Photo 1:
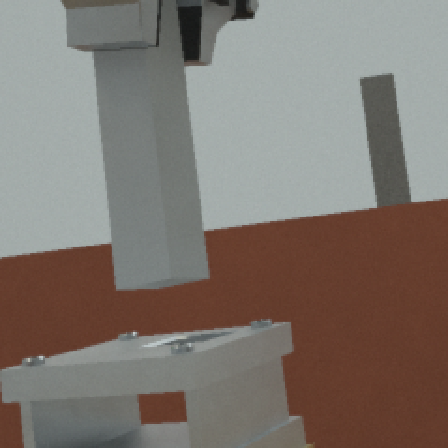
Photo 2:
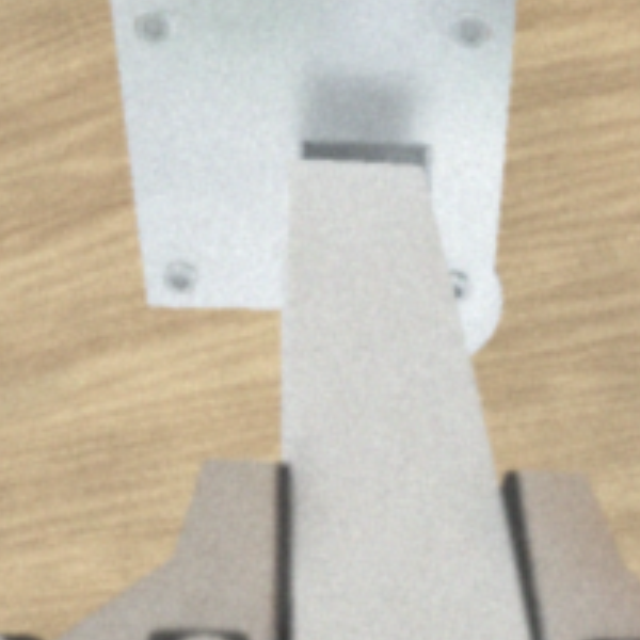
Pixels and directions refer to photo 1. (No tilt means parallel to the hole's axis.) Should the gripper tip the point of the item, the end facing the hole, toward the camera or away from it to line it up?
Away from it
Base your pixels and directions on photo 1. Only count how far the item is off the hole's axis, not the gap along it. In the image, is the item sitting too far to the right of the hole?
No
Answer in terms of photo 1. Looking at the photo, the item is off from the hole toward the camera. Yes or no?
No
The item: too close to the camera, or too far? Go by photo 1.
Too far
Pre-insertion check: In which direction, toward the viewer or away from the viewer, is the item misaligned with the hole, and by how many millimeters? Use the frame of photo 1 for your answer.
Away from the viewer, 2 mm
